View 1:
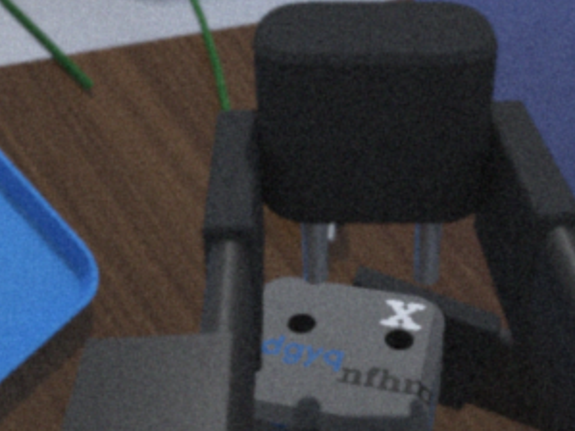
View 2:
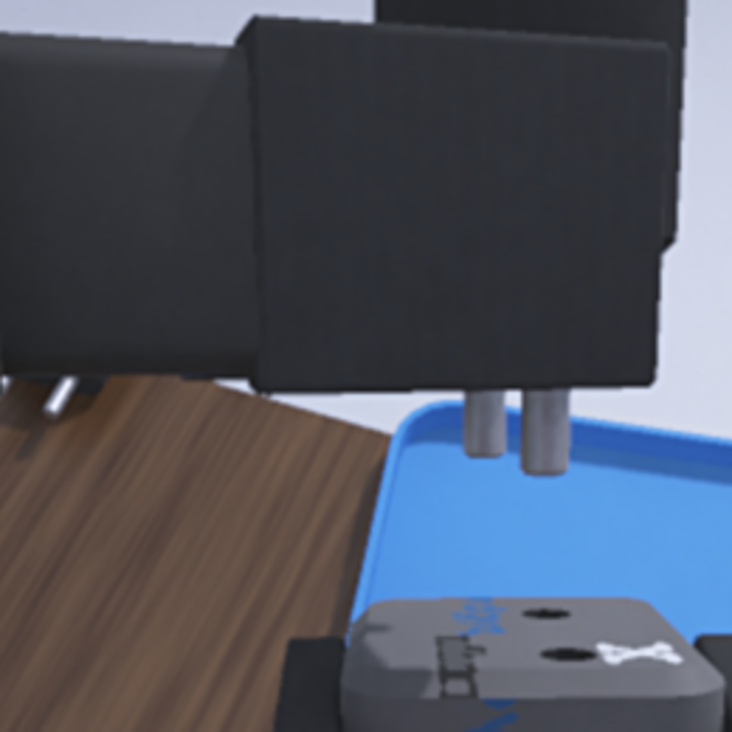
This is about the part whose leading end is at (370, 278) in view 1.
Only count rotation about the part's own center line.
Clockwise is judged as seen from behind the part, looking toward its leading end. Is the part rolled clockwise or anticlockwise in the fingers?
clockwise
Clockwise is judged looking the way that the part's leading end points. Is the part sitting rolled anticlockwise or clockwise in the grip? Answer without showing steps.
clockwise
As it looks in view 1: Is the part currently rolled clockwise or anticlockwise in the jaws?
clockwise
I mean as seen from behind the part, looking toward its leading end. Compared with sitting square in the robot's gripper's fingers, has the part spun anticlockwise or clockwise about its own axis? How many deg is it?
clockwise, 4 degrees
